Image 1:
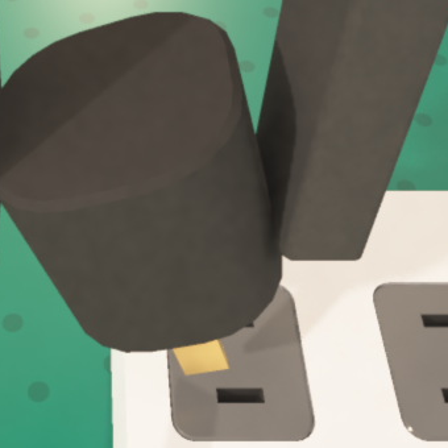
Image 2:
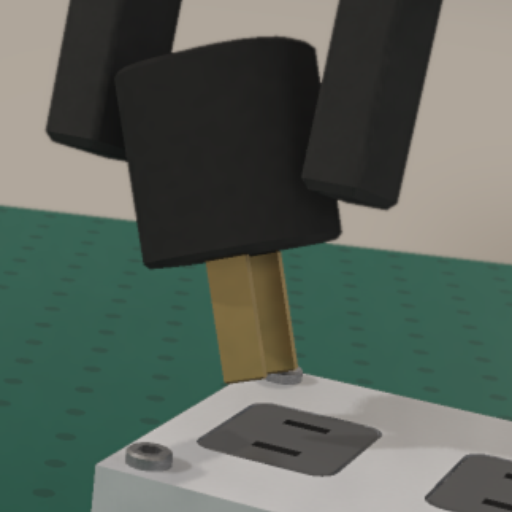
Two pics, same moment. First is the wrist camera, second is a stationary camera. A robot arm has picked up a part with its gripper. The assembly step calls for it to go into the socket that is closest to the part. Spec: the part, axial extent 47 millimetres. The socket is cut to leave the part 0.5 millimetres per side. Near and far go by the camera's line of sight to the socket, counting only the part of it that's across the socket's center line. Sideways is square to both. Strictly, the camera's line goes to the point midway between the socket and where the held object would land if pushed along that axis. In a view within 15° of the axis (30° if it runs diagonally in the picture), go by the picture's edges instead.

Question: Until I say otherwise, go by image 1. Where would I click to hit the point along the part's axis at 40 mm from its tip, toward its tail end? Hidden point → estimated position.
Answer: (124, 145)
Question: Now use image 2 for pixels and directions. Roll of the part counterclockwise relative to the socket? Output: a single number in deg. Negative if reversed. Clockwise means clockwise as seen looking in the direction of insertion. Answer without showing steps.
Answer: 0
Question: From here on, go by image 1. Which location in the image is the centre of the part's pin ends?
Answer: (203, 331)
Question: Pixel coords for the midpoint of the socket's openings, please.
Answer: (235, 357)
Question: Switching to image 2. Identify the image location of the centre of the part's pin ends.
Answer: (262, 377)
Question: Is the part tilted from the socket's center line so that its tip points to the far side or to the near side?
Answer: Near side
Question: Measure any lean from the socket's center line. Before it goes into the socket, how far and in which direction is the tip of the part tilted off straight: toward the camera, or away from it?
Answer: 14° toward the camera
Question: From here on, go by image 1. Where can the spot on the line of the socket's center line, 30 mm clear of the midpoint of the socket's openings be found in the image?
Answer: (278, 259)
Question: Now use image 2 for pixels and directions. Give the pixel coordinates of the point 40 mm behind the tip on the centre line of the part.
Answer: (221, 107)
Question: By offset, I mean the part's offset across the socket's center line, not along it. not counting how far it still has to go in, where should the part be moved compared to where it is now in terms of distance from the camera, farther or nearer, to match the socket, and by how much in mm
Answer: nearer, 2.7 mm
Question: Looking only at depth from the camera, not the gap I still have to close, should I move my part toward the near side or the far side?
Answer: Toward the near side.
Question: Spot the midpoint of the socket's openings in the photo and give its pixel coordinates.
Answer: (291, 437)
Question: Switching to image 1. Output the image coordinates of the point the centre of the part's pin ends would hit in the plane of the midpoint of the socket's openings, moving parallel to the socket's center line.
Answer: (196, 352)
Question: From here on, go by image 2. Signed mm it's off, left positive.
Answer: 5.6 mm
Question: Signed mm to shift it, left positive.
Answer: -5.6 mm
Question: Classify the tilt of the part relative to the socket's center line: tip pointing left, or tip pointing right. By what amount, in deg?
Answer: Right, 16 degrees
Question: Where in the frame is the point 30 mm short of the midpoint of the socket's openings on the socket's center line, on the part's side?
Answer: (319, 240)
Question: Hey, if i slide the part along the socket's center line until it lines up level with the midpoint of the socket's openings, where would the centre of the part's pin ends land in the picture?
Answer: (255, 426)
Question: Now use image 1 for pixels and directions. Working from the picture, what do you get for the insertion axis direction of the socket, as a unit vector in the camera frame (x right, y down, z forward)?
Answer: [0.00, 0.54, 0.84]
